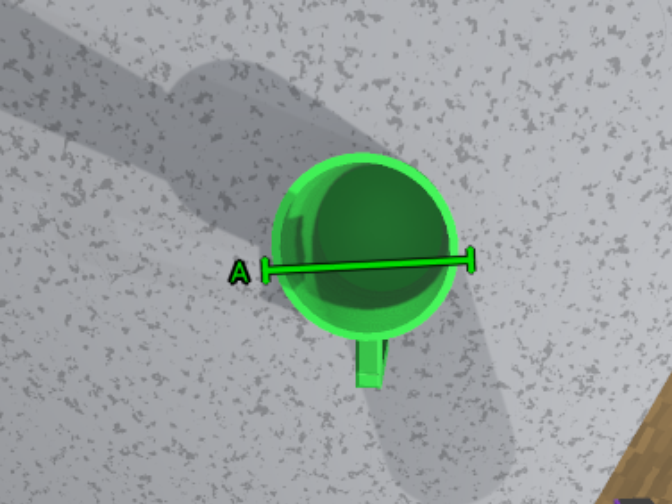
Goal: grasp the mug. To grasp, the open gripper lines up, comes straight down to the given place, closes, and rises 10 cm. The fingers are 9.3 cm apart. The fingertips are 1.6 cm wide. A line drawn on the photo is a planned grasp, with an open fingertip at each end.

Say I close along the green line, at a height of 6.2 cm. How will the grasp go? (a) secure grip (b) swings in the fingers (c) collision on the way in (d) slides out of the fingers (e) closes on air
a
